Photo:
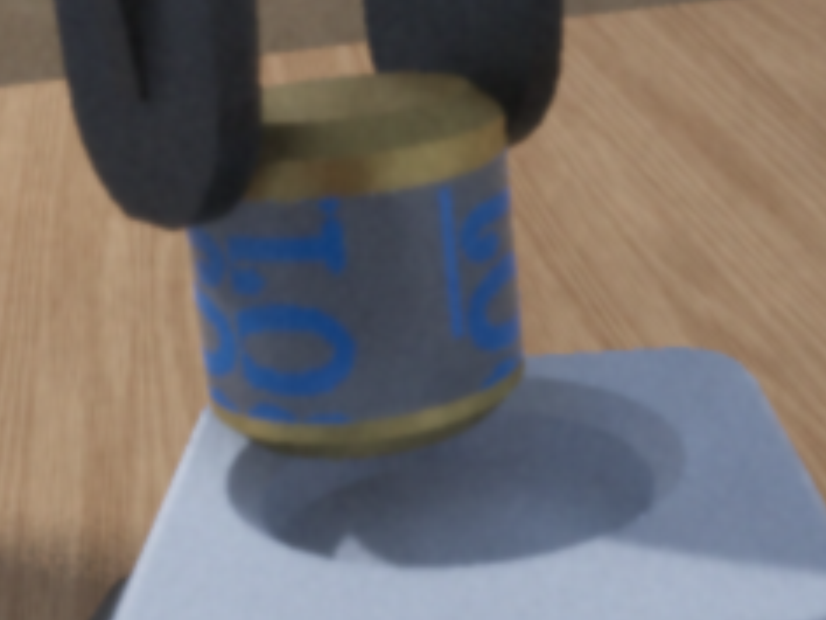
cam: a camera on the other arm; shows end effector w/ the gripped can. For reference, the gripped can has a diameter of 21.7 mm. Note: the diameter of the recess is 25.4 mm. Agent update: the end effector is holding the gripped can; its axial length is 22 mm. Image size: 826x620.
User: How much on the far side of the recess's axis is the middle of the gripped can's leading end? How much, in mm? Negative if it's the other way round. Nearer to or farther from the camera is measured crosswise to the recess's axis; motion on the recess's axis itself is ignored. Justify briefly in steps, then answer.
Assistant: Leading end at x=371, y=407, recess at x=456, y=457
Gap along the axis ≈ 0.5 mm
Pushed straight in, it lands at x=372, y=413
Its miss has a component of 50.2 px away from the camera
Scale that way ≈ 5.9 px/mm
Offset = 50.2 / 5.9 = 8.5 mm
Answer: +8.5

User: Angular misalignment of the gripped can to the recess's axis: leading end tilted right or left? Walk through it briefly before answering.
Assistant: Leading end at x=371, y=407
20 mm back along its center line: x=340, y=125
If it were straight, that would be at x=351, y=125
The difference has a component of 11.0 px left
At about 15.09 px/mm, that's 11.0 / 15.09 = 0.7 mm
Its rear end leans asin(0.7 / 20) = 2° that way, so its leading end points right
Answer: right
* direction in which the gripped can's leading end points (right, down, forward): [0.08, 0.97, 0.21]
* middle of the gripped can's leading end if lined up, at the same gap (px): x=456, y=450
